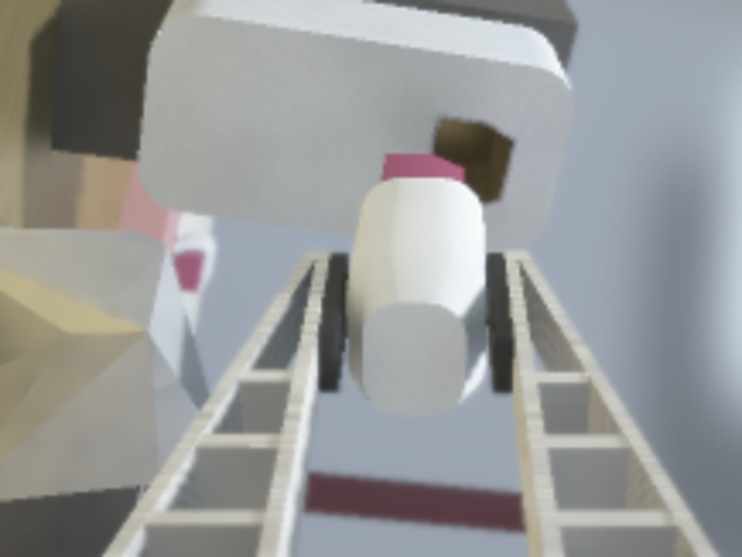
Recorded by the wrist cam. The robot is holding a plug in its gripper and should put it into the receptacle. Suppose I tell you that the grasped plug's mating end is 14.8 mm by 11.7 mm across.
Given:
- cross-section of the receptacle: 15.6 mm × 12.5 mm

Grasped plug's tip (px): (424, 198)
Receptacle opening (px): (469, 165)
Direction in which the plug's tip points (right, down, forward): [0.02, -0.30, 0.95]
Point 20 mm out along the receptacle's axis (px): (482, 232)
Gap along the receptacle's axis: 11 mm
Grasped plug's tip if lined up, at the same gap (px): (476, 201)
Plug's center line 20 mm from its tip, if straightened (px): (432, 276)
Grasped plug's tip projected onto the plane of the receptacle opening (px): (420, 162)

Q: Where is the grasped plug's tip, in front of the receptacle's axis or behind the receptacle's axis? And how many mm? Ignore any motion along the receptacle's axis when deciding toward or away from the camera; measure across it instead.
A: 2 mm in front

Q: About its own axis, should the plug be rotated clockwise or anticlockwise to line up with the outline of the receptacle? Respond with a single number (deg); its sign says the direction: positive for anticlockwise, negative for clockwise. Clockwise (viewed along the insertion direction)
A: -11

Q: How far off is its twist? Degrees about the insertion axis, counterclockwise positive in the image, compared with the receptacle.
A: +11

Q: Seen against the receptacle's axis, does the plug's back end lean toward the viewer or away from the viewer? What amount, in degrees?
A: 4° toward

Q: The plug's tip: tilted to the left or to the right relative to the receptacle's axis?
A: Right

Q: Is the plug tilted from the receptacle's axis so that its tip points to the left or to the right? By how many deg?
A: 4° right
